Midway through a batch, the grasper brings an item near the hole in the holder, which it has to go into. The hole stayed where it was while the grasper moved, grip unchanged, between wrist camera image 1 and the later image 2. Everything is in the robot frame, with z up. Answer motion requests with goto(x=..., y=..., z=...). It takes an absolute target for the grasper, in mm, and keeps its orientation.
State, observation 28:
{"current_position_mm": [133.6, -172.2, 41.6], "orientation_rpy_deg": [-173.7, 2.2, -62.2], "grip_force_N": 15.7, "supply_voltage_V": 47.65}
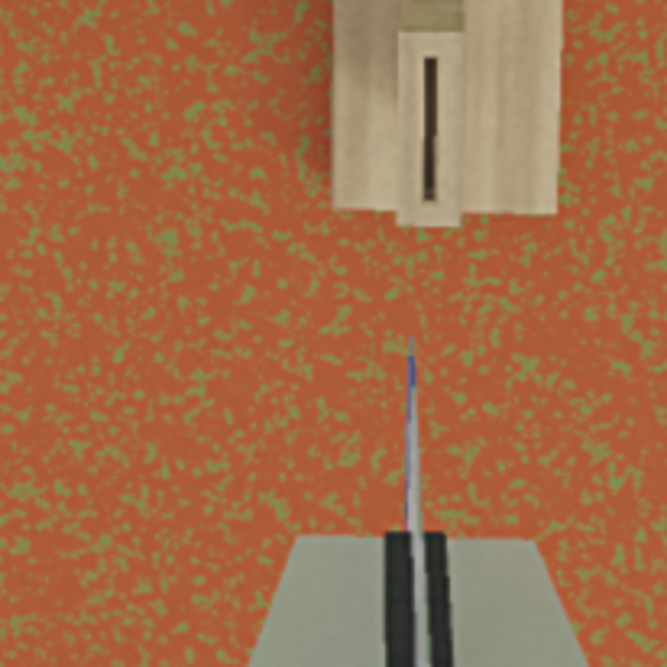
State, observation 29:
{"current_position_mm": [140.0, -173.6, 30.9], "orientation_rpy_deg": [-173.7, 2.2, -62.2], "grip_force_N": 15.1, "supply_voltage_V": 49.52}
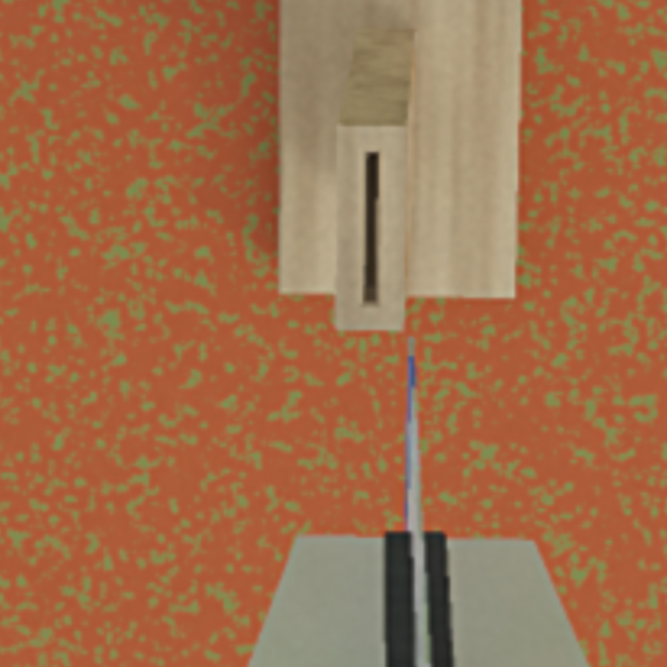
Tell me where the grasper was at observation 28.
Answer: [133.6, -172.2, 41.6]
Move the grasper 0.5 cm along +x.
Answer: goto(x=145.0, y=-173.6, z=30.9)
